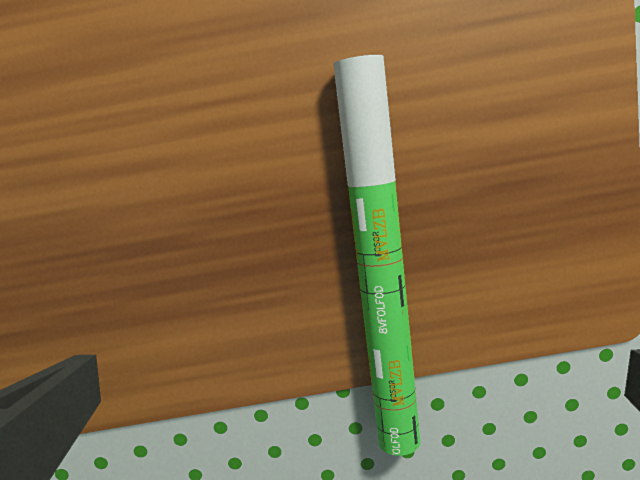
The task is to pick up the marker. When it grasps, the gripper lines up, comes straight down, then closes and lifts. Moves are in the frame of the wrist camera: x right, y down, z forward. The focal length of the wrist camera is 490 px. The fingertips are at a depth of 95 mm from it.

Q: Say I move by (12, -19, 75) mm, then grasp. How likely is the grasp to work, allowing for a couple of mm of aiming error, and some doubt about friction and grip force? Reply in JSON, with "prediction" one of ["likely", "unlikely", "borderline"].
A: {"prediction": "borderline"}
